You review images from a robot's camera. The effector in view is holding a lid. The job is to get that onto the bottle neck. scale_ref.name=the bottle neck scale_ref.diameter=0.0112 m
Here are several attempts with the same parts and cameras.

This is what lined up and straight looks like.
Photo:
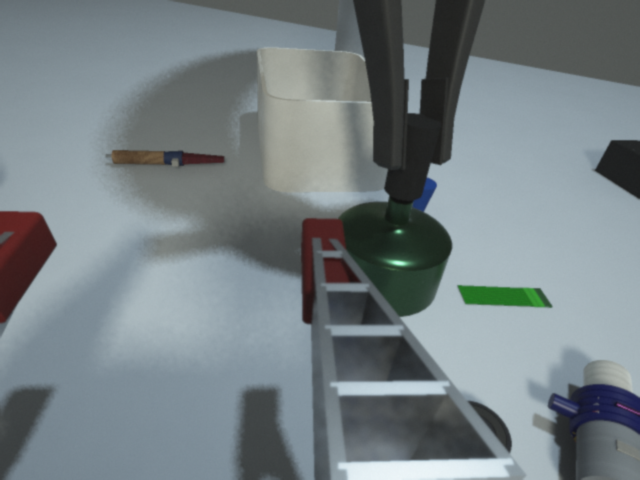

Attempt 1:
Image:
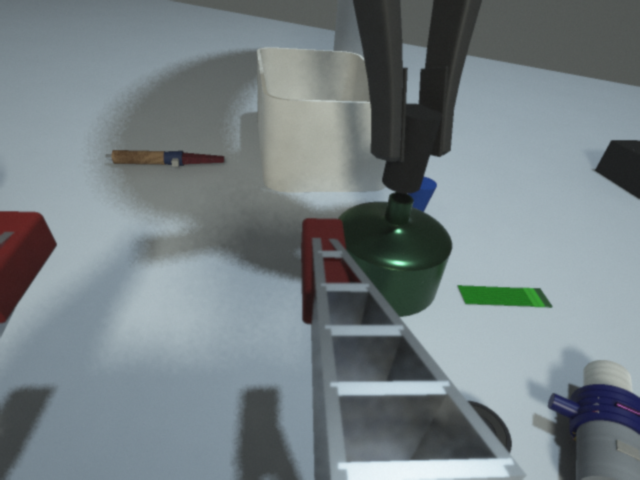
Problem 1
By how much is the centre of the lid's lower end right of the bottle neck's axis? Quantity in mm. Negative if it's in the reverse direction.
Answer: -1.6
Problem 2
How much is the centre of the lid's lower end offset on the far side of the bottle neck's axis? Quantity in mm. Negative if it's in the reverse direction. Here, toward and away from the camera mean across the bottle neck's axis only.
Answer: -1.6
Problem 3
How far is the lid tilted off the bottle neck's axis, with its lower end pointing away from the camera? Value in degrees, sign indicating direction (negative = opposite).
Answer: 2
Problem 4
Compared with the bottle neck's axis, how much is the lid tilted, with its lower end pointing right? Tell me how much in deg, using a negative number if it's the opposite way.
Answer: -1
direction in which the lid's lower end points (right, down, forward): [-0.10, 0.78, 0.62]
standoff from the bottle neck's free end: 7.8 mm

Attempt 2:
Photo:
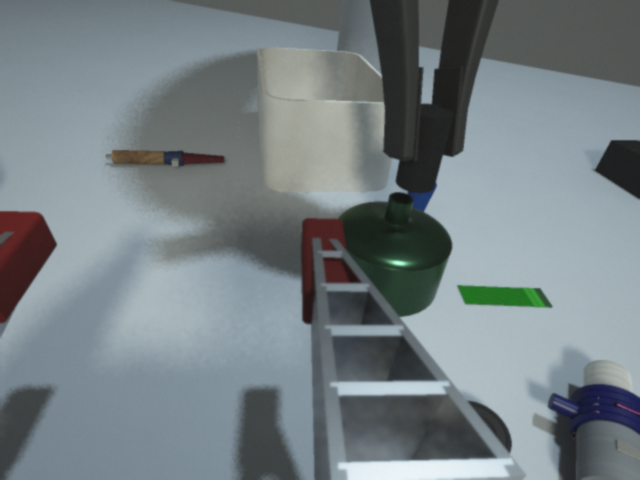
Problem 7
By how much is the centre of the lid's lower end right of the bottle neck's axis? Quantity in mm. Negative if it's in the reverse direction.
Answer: 4.2
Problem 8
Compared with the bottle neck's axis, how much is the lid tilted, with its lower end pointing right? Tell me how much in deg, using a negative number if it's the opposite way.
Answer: 1
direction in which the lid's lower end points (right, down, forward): [-0.06, 0.80, 0.59]
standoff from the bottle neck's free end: 8.1 mm

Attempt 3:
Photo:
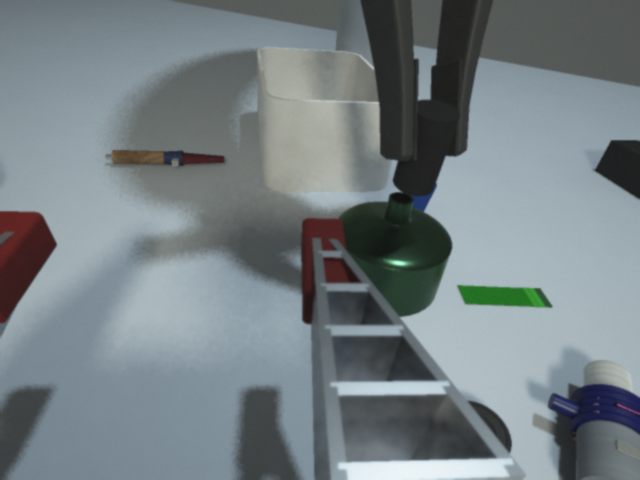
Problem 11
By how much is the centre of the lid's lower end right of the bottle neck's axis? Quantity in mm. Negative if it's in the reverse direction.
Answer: 3.4
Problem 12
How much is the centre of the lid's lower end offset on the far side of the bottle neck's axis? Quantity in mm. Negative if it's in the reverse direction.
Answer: -10.0
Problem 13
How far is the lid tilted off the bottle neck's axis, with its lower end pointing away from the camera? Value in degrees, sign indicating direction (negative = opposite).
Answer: 7
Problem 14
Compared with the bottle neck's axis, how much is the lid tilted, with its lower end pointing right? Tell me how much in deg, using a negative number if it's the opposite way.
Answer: -3
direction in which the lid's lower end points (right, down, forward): [-0.09, 0.72, 0.69]
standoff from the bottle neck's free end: 12.8 mm

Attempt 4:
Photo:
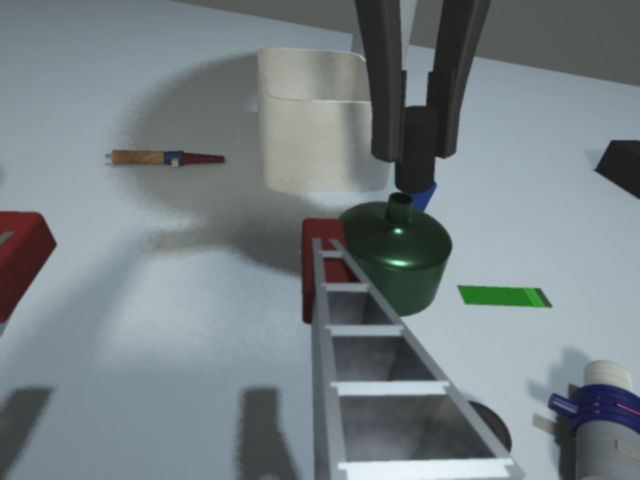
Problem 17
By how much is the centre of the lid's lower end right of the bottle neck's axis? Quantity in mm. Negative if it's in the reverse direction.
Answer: 3.9
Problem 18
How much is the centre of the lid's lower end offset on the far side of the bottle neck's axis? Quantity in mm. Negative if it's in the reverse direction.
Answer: 2.9
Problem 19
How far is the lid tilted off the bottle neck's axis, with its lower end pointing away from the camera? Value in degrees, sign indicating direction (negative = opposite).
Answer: 8
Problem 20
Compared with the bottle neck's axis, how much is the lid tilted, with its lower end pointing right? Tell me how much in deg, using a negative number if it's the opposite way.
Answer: 11
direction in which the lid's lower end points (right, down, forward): [0.14, 0.74, 0.66]
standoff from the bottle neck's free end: 6.9 mm

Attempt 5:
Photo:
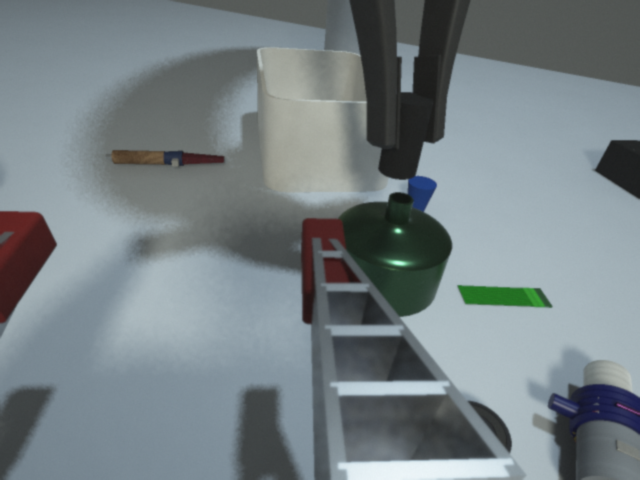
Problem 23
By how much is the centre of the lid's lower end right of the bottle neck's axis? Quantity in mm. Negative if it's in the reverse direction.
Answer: -4.5
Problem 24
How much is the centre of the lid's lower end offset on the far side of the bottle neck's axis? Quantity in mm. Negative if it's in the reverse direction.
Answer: 5.0
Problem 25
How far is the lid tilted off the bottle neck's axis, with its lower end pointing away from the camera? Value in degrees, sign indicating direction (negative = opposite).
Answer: 1
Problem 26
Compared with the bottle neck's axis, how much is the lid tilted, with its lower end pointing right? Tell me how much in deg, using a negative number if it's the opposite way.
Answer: 1
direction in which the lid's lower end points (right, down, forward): [-0.07, 0.80, 0.60]
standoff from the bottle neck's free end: 10.1 mm

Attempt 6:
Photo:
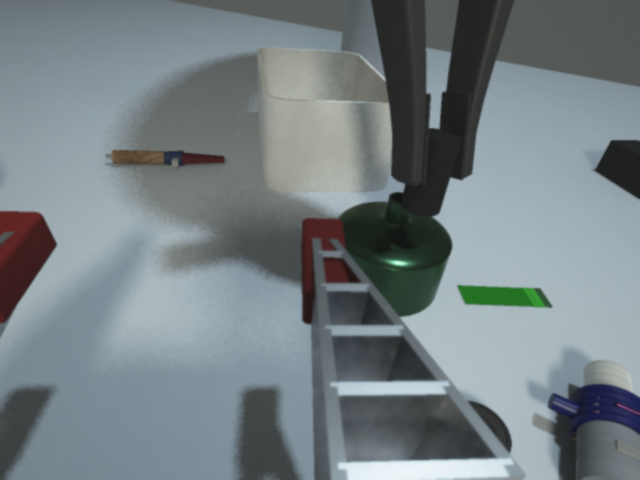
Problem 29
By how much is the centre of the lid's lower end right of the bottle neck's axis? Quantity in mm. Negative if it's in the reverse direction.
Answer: 8.8
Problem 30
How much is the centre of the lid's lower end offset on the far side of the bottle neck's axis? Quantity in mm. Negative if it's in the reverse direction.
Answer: -6.7
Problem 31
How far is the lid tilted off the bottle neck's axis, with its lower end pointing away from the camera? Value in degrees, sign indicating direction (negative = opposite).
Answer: -6
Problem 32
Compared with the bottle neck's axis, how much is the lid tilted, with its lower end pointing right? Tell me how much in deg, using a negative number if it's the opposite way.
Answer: 0
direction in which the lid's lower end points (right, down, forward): [-0.11, 0.85, 0.51]
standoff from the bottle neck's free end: 1.0 mm

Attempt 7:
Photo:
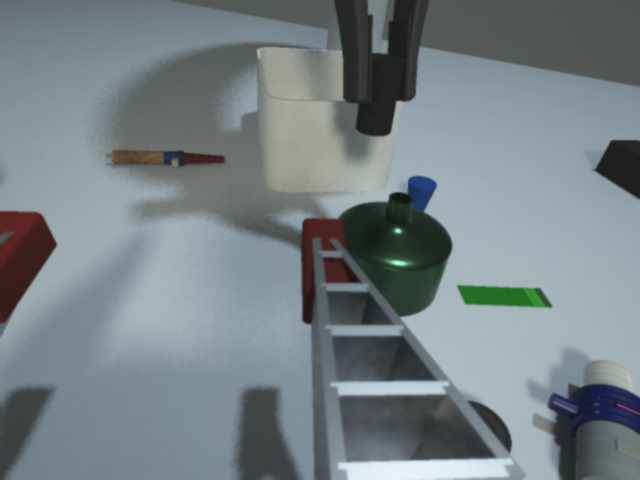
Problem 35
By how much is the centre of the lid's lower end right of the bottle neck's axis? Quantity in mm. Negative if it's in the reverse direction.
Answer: -18.7
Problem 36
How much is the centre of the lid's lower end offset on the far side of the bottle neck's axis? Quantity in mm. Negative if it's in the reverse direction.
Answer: 24.6
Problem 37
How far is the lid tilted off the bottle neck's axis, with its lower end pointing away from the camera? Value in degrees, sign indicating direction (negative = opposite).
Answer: 0
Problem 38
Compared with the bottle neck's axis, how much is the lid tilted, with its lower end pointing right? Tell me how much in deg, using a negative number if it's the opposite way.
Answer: 1
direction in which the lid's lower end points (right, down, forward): [-0.07, 0.81, 0.59]
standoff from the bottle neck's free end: 19.7 mm
